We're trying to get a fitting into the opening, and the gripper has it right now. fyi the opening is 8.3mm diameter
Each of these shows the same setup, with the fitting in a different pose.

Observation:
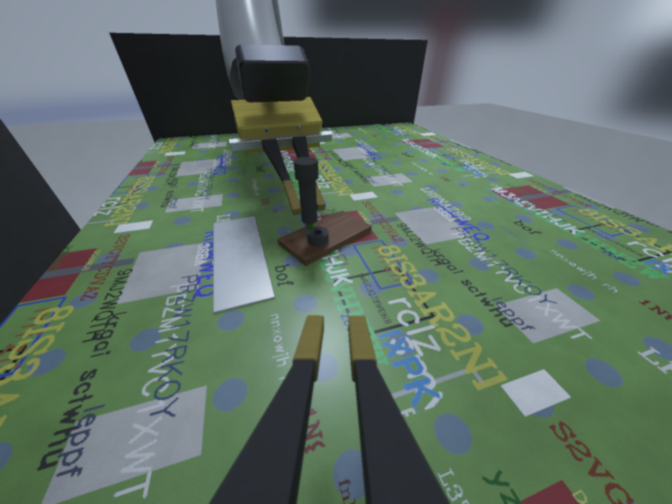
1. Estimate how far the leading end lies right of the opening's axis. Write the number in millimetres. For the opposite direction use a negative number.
-7
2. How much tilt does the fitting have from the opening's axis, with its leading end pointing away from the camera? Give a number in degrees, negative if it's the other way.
-0.1
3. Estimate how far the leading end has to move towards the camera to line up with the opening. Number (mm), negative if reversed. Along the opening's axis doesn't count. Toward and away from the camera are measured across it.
-2
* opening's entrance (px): (317, 232)

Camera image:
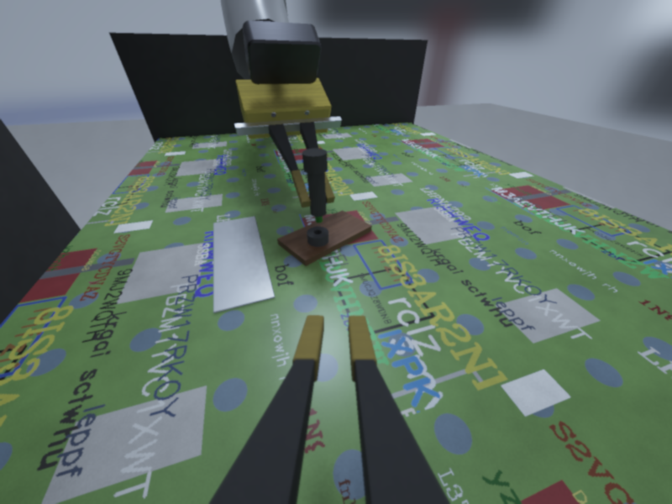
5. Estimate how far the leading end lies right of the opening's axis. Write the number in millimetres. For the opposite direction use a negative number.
2
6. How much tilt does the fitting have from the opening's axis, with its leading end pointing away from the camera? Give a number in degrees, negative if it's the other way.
1.1
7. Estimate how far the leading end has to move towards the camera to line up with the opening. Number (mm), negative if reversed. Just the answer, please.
0
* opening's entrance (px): (317, 232)

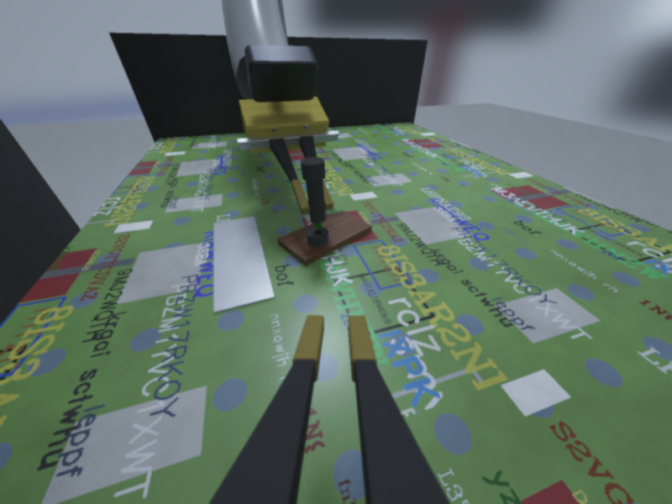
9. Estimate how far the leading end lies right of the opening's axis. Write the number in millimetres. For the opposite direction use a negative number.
1
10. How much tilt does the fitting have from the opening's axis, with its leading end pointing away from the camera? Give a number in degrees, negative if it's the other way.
0.2
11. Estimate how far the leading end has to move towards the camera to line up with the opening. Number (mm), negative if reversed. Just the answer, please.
1
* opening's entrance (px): (317, 232)

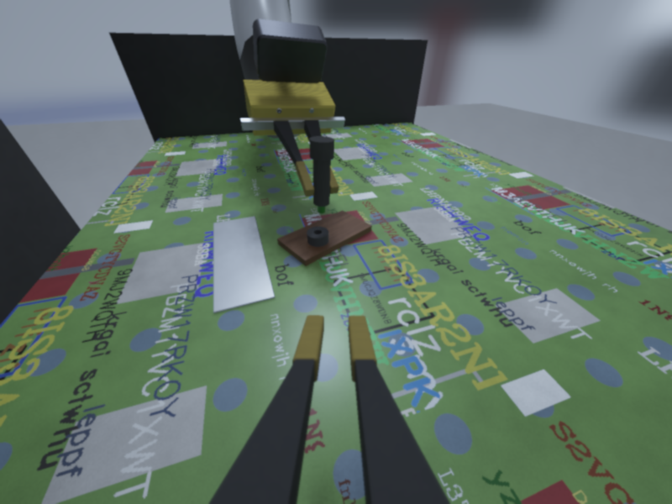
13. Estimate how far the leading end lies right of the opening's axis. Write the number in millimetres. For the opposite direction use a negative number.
5
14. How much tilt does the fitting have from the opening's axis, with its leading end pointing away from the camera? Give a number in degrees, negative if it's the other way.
-0.8
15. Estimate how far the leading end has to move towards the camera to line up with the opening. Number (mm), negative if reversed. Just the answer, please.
2
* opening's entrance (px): (317, 232)
